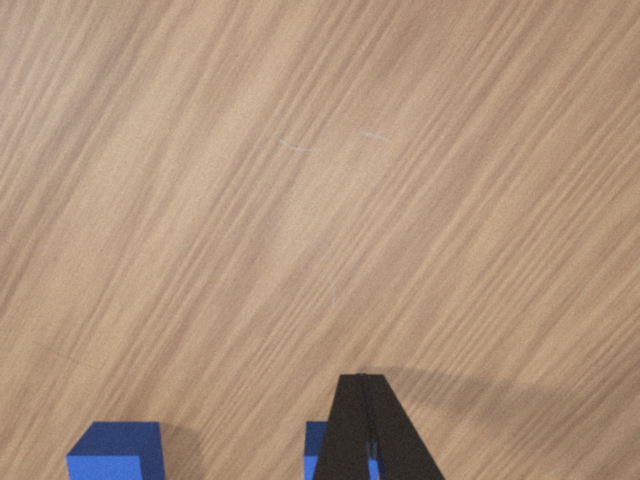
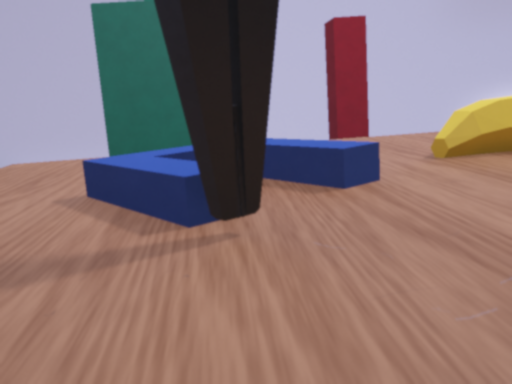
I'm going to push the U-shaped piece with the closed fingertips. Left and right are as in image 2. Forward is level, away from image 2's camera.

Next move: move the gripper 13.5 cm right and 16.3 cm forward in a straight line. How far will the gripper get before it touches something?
About 7.8 cm
